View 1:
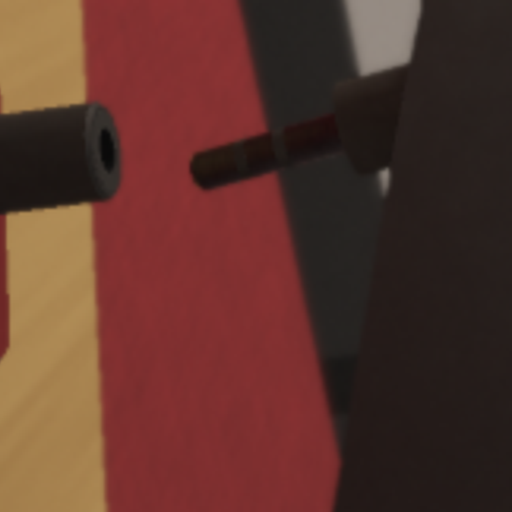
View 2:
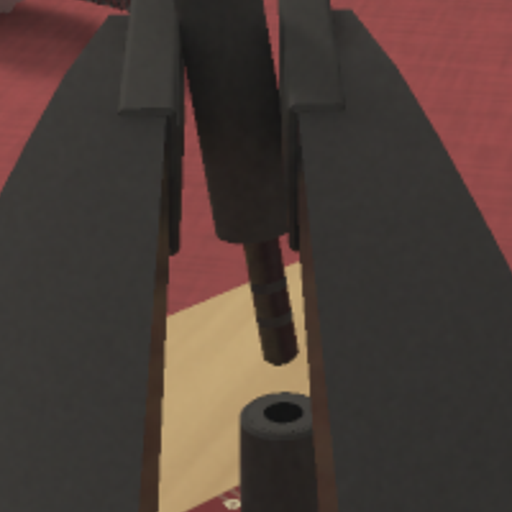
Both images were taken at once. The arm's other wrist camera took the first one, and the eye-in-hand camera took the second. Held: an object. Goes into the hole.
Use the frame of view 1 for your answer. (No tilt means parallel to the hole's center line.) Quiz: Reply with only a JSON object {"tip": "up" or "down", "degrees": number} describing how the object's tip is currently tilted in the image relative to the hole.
{"tip": "down", "degrees": 8}
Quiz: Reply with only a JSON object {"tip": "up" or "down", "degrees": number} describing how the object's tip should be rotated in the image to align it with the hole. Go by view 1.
{"tip": "up", "degrees": 8}
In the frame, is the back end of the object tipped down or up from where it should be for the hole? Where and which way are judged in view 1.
up
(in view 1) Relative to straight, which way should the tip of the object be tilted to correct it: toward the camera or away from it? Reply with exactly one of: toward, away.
toward
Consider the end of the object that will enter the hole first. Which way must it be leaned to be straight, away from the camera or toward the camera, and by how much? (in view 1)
Toward the camera, 4°
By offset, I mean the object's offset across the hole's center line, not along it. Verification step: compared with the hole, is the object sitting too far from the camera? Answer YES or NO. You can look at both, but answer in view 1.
NO
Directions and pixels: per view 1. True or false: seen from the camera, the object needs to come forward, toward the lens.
False
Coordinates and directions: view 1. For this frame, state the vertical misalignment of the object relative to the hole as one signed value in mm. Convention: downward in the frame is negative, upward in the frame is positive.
-3 mm
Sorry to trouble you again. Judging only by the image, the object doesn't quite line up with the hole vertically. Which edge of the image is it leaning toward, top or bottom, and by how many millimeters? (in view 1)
Bottom, 3 mm
